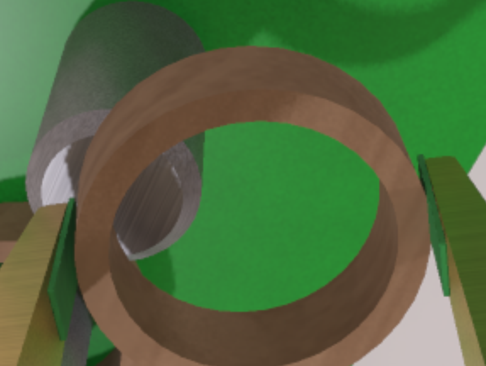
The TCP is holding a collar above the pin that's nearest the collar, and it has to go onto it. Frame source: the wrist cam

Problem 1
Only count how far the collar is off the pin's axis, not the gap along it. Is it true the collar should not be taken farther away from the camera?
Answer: No
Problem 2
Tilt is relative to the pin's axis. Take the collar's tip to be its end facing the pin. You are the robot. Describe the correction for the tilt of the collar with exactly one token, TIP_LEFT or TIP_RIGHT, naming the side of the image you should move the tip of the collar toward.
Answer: TIP_RIGHT
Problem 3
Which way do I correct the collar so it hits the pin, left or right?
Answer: left
